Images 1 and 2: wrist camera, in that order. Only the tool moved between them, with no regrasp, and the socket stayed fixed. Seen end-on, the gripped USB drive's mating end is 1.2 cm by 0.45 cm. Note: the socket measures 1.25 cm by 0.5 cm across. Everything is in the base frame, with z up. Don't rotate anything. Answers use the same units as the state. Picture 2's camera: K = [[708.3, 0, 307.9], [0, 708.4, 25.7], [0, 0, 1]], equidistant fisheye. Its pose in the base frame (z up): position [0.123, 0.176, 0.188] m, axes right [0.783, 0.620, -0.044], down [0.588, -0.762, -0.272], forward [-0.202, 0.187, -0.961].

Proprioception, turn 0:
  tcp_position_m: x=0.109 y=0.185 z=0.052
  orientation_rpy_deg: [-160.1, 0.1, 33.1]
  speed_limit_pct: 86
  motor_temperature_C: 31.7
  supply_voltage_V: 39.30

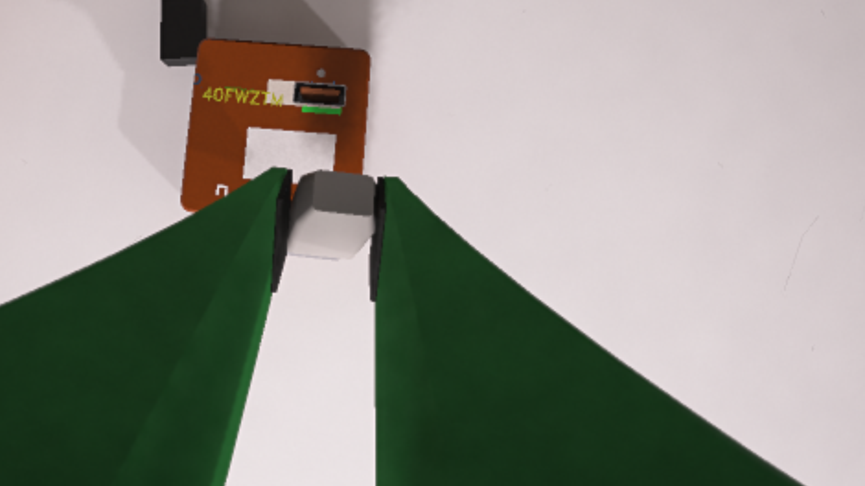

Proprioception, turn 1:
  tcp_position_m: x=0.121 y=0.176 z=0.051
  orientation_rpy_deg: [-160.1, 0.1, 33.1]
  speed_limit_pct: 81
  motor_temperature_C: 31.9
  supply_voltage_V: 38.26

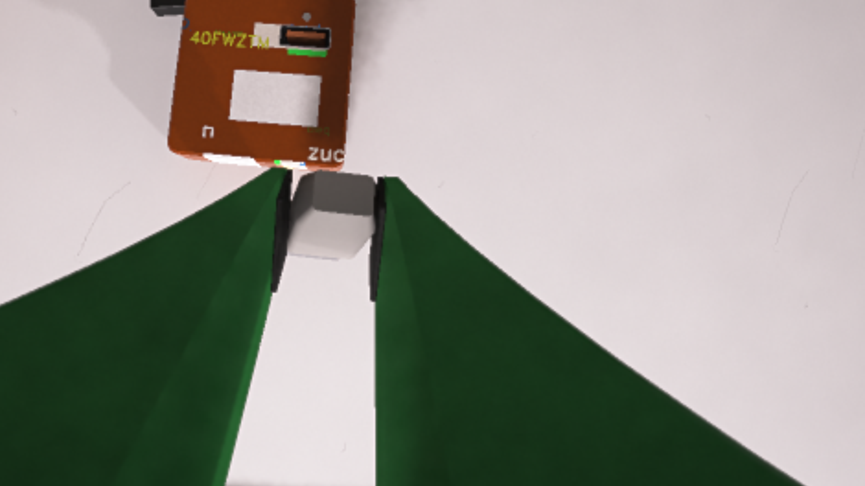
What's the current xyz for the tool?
x=0.121 y=0.176 z=0.051

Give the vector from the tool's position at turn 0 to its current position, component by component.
x=0.012 y=-0.009 z=-0.001
